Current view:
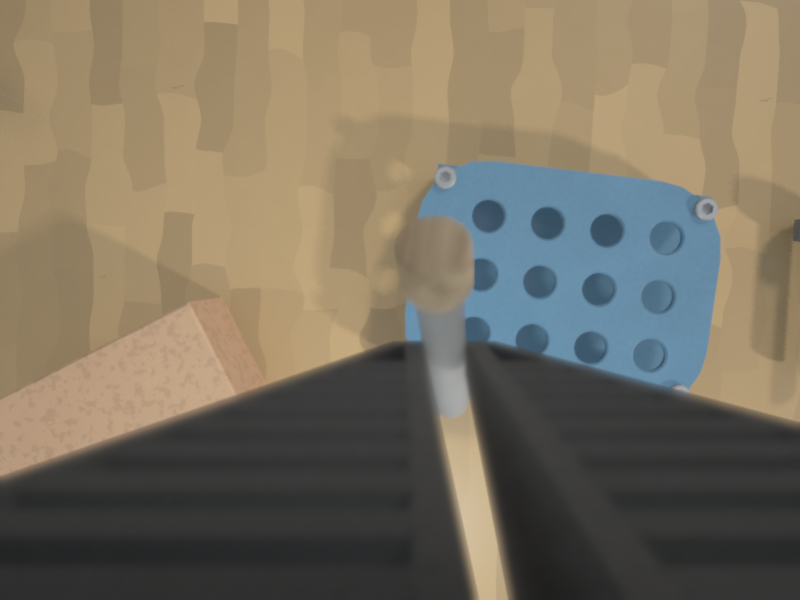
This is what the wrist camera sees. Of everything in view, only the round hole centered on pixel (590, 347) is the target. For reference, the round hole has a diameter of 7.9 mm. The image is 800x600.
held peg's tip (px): [450, 400]
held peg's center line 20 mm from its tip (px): [444, 348]
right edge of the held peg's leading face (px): [468, 400]
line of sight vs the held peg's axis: 22 degrees
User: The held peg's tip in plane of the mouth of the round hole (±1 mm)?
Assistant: no
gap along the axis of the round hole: 53.7 mm
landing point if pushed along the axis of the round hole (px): [440, 358]
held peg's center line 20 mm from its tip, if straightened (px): [457, 429]
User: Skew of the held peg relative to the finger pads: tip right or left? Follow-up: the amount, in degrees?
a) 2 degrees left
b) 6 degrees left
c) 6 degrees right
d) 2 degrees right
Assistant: c
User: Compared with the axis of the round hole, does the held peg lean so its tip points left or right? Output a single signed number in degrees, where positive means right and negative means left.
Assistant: +5
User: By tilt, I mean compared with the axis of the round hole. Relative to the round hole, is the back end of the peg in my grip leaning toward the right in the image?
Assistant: No
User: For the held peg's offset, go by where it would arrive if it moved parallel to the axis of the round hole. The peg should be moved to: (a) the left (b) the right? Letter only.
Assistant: b
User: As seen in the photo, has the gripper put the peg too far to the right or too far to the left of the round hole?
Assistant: It has put it too far to the left.
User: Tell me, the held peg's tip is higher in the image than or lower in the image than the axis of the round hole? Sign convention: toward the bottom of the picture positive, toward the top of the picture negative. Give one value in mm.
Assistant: +2.8
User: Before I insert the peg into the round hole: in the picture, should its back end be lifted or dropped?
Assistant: Dropped
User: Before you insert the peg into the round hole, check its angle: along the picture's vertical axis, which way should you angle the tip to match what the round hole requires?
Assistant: Up
